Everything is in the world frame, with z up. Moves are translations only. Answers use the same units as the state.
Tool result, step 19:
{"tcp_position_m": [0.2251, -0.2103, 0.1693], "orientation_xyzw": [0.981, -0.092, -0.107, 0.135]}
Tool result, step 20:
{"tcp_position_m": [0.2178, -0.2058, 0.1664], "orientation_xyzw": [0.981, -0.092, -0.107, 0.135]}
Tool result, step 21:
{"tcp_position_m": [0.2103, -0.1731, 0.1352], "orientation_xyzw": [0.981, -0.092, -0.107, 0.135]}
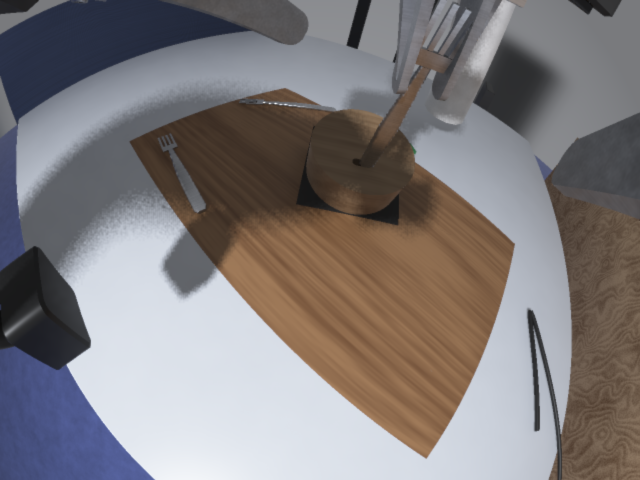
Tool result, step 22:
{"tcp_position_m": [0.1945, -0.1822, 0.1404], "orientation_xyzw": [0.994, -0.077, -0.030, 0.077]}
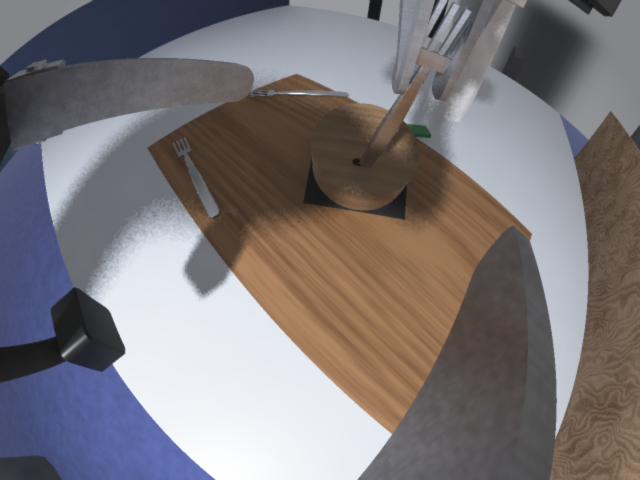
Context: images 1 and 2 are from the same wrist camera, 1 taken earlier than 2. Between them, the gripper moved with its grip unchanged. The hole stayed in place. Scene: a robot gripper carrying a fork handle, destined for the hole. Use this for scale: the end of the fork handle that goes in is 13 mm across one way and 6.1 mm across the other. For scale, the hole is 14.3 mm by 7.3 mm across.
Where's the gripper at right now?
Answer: [0.1945, -0.1822, 0.1404]

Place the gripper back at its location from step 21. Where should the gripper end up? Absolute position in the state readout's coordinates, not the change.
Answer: [0.2103, -0.1731, 0.1352]
